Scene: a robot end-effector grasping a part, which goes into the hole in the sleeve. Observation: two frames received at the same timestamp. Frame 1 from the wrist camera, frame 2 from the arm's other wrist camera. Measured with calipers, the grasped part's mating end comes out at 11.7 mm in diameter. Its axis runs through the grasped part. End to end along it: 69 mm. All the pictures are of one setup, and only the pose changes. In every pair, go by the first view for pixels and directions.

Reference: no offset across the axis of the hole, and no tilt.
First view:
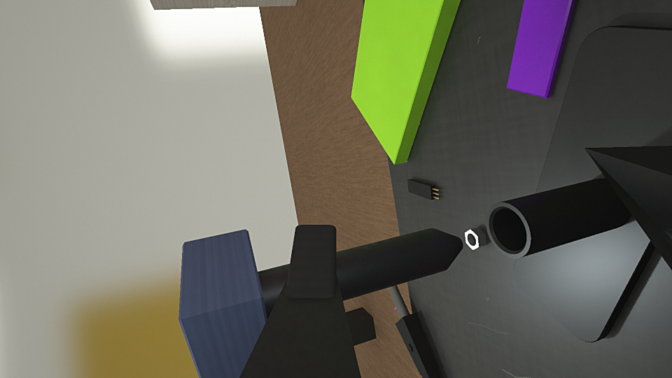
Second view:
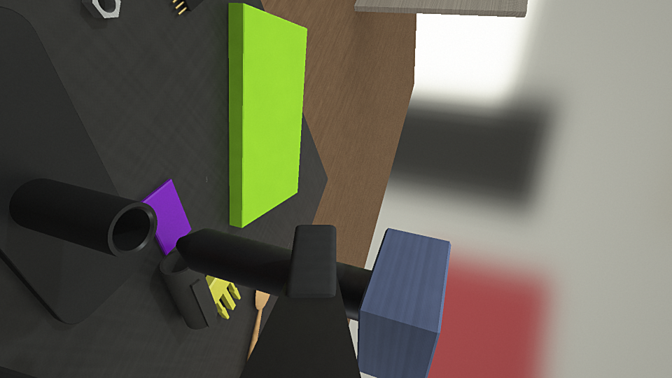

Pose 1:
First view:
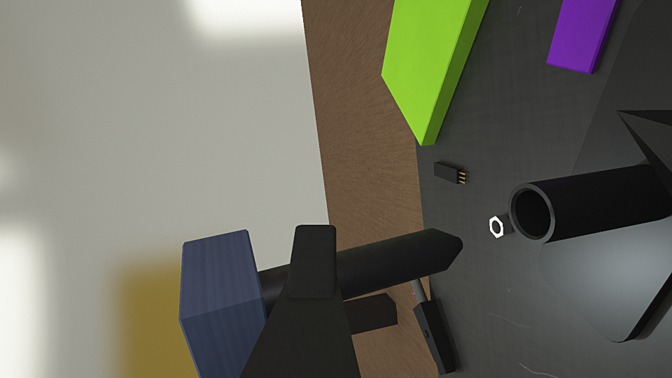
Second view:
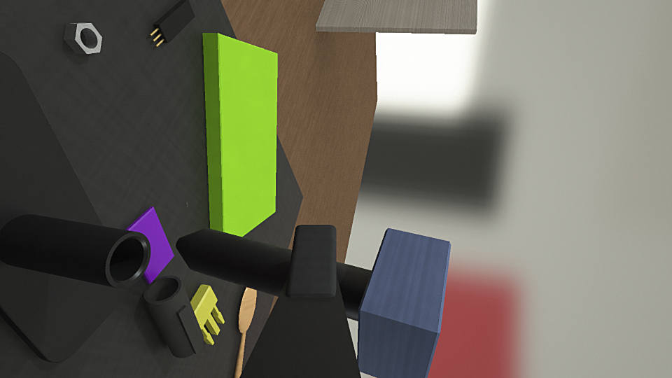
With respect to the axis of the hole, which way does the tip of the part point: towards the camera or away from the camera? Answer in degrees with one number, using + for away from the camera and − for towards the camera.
4.8
